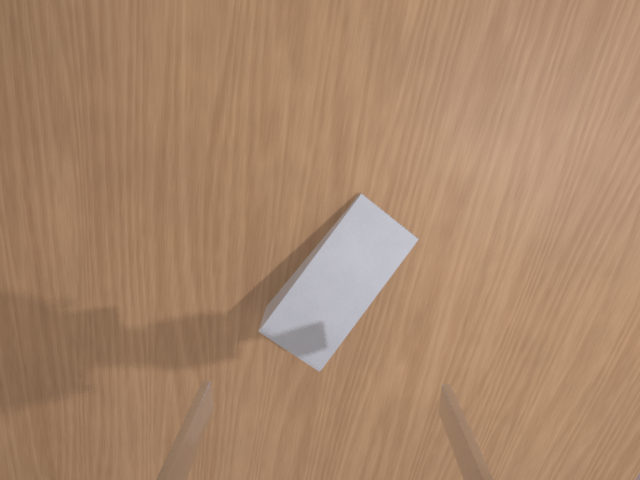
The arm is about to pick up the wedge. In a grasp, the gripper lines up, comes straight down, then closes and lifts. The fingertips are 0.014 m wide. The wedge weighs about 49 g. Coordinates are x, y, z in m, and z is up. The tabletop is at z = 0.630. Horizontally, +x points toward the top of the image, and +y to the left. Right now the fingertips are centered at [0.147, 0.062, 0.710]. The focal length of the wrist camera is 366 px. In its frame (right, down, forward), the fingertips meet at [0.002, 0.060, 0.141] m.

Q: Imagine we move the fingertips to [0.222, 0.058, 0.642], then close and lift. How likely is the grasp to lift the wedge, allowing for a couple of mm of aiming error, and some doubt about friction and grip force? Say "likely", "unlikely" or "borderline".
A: unlikely

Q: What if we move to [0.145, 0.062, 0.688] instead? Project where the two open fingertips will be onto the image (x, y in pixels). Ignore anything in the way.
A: [227, 363] and [424, 365]
